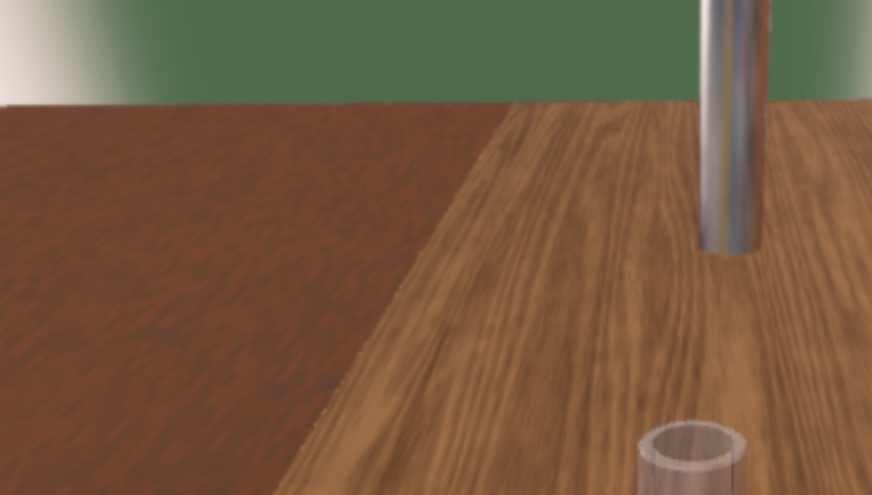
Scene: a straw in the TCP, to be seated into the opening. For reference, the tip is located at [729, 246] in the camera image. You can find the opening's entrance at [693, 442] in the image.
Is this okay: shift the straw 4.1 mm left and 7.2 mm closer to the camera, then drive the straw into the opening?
Yes. It's already straight, so go ahead.

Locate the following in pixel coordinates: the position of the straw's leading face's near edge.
[730, 255]

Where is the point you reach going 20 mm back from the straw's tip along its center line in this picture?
[734, 68]

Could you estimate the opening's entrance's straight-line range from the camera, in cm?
10.9 cm

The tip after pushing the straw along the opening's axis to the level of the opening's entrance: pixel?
[727, 417]

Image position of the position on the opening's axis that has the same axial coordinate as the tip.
[693, 262]
